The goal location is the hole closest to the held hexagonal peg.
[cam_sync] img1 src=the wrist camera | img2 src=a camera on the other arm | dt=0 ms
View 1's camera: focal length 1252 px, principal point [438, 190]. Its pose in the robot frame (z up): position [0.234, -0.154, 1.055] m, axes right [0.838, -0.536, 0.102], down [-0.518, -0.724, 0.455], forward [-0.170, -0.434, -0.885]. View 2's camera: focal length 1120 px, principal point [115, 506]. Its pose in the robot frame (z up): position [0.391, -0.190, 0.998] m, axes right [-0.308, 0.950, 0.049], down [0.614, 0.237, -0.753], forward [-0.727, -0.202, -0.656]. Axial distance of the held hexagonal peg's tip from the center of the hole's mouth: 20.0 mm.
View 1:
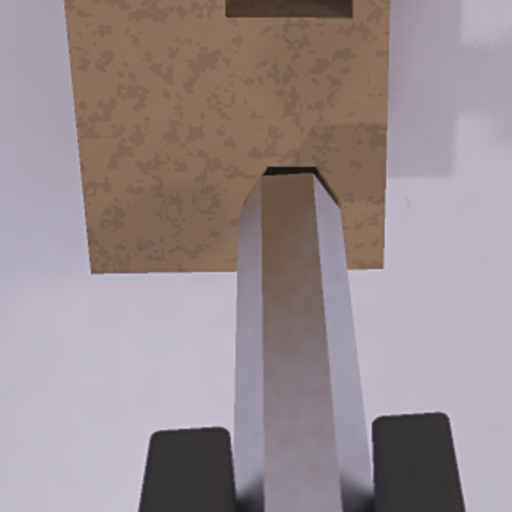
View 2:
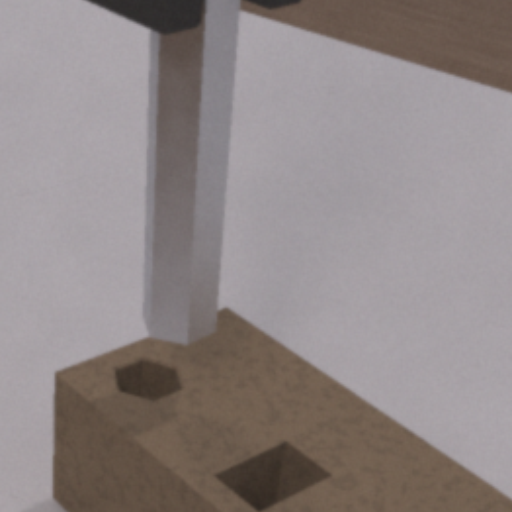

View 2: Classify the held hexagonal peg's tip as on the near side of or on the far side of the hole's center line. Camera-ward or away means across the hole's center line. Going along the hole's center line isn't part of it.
Near side
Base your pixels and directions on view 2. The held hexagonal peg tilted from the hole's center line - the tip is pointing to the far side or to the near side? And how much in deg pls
0 degrees
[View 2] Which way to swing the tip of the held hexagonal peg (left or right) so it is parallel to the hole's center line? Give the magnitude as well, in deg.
2 degrees left
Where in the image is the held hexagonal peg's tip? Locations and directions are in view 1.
[289, 213]
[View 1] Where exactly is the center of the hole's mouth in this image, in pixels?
[292, 204]
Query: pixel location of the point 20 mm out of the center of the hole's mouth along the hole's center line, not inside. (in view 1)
[291, 256]
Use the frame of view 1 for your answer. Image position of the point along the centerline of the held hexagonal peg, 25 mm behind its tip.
[293, 292]
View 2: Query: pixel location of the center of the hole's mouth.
[148, 378]
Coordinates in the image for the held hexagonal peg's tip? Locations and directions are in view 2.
[178, 324]
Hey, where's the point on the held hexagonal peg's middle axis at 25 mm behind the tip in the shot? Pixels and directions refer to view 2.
[183, 224]
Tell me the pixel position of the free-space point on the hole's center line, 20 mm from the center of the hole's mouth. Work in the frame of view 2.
[154, 307]
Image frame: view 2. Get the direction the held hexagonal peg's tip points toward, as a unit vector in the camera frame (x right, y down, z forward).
[-0.01, 0.76, 0.65]
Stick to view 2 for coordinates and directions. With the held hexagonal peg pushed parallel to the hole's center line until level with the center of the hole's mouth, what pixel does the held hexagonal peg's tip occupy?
[171, 395]
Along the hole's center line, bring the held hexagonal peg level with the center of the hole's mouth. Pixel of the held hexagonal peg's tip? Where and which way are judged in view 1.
[289, 163]
